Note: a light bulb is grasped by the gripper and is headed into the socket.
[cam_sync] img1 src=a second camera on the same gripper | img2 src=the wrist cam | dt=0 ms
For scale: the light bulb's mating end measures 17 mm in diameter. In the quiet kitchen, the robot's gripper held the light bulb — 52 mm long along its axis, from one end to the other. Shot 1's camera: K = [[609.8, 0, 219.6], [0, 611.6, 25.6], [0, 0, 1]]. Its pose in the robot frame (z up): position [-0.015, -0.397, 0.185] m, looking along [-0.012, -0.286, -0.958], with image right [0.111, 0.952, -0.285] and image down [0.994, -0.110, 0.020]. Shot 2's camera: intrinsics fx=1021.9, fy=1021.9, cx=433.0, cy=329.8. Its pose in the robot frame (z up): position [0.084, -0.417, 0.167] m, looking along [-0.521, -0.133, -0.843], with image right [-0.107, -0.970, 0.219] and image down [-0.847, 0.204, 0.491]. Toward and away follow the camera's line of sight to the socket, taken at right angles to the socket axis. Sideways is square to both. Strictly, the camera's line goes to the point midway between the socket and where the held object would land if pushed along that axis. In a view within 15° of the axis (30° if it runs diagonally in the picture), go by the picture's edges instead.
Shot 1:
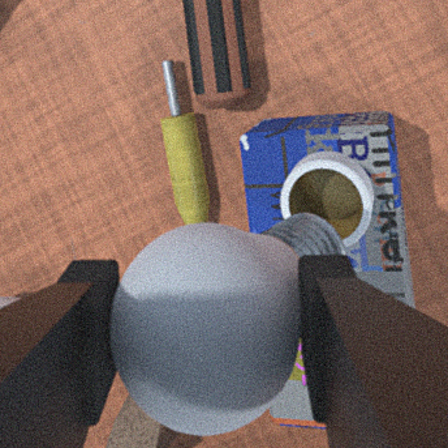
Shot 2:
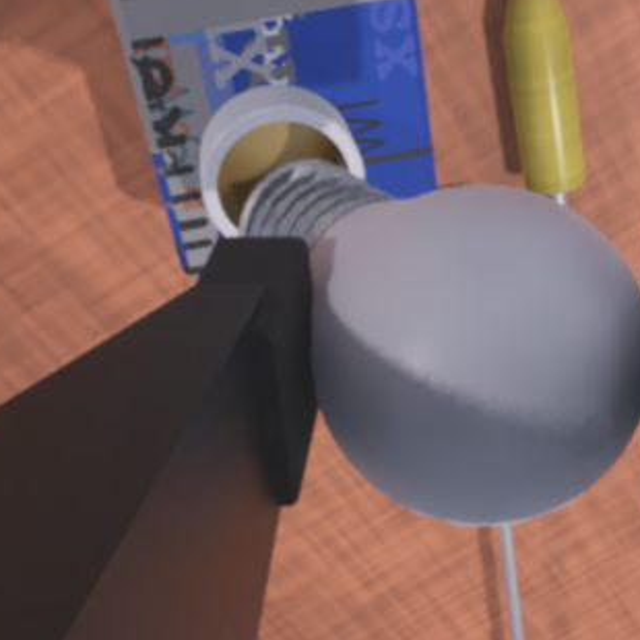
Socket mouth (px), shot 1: (325, 205)
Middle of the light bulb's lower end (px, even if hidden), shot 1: (312, 251)
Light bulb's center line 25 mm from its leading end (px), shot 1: (245, 295)
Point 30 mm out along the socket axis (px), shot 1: (306, 250)
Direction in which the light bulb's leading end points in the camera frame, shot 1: [0.61, -0.03, 0.79]
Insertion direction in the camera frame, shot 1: [0.29, -0.02, 0.96]
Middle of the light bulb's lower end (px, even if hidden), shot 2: (300, 224)
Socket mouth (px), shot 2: (284, 185)
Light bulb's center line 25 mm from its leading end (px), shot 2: (414, 306)
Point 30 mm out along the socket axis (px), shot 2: (310, 284)
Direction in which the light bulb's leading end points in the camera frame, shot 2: [-0.55, -0.41, 0.73]
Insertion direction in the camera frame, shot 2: [-0.22, -0.49, 0.84]
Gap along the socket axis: 20.9 mm
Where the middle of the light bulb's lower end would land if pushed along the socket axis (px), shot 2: (283, 162)
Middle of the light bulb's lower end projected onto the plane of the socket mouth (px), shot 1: (324, 219)

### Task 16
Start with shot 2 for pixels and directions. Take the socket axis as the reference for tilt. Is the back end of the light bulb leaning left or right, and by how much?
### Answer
Right, 21°

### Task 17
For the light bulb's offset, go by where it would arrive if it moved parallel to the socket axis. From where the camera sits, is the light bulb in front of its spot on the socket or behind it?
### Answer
in front
